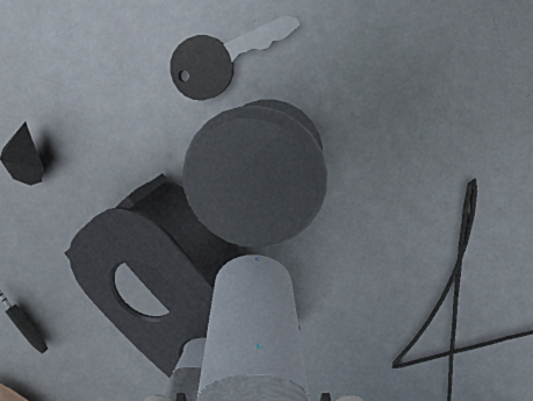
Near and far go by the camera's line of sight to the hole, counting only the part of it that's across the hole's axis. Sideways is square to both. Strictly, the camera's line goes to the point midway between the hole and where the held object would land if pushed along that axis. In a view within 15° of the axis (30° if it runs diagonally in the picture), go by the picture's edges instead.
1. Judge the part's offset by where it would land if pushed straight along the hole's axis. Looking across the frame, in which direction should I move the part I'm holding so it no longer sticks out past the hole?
To the left.
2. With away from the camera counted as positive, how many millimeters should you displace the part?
26.8 mm
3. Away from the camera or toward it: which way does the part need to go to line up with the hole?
away
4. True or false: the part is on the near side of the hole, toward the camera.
True
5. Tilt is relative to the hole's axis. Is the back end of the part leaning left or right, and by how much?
Right, 10°
